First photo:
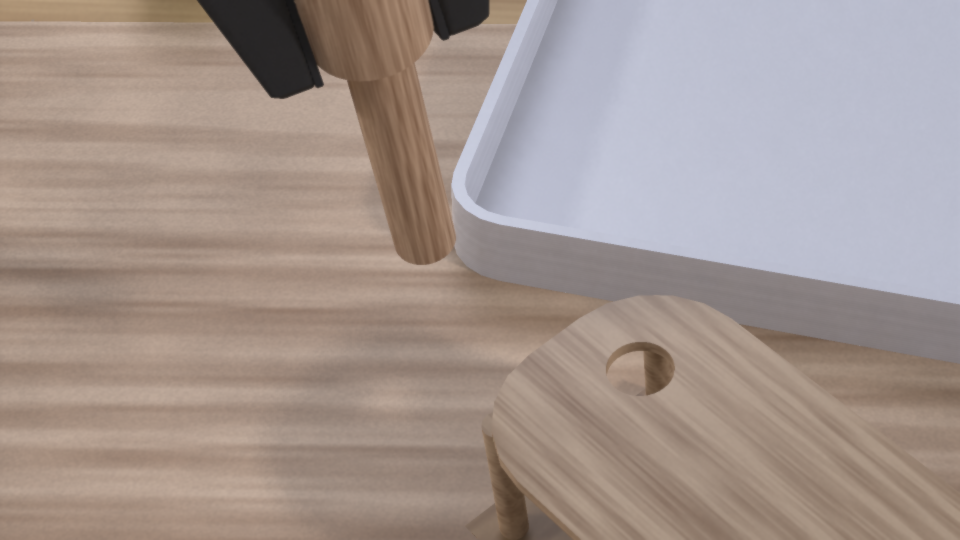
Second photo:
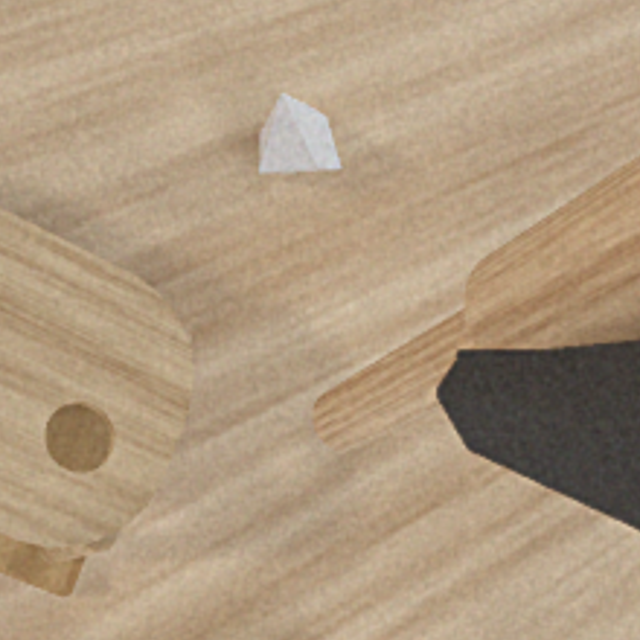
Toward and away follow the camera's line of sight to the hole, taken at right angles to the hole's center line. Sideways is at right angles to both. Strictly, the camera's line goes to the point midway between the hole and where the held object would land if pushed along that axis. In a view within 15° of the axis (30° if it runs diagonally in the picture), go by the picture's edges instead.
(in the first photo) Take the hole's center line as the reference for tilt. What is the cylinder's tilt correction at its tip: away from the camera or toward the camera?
The tip needs 4° toward the camera.

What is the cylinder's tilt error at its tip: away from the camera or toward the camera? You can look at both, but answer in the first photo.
The tip is off by 4° away from the camera.

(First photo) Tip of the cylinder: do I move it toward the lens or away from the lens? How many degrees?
Toward the lens, 4°

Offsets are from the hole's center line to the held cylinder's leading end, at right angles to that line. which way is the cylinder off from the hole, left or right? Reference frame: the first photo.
left

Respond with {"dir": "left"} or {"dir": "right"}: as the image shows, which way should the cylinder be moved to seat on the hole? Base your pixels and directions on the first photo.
{"dir": "right"}

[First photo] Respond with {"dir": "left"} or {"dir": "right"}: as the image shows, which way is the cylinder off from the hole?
{"dir": "left"}

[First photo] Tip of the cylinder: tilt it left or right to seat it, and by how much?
Left by 2°

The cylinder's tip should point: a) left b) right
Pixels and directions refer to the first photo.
a

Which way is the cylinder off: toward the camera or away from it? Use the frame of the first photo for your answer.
Away from the camera, 18.6 mm.

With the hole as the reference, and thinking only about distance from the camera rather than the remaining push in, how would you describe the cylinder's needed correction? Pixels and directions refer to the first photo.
Closer to the camera

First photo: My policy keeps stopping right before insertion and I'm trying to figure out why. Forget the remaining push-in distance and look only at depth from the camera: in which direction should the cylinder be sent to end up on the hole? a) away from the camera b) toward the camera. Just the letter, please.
b
